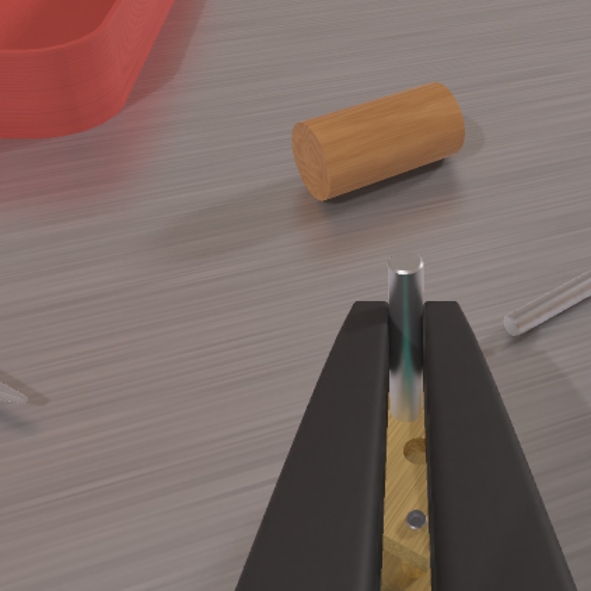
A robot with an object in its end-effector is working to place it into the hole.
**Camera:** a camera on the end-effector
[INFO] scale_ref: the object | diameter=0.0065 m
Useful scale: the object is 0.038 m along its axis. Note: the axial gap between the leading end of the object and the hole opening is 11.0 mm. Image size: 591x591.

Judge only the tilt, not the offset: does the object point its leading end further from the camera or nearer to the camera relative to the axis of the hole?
nearer
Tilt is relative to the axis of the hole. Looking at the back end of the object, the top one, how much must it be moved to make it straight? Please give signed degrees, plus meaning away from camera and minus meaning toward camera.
-3°
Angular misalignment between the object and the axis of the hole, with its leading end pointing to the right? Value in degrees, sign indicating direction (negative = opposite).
1
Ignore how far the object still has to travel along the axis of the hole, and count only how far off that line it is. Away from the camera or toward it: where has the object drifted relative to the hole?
Away from it
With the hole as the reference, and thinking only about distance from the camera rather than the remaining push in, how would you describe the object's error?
Further from the camera than the target
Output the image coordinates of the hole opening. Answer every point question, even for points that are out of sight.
(419, 450)
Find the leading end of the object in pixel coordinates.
(406, 411)
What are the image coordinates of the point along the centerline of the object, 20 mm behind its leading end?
(406, 337)
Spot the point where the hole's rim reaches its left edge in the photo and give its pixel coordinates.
(403, 450)
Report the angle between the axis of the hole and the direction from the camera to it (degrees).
38°
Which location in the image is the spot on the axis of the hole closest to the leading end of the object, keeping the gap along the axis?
(420, 416)
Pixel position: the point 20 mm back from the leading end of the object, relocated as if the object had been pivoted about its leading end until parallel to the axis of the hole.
(408, 341)
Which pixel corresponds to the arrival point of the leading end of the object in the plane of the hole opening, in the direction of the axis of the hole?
(405, 446)
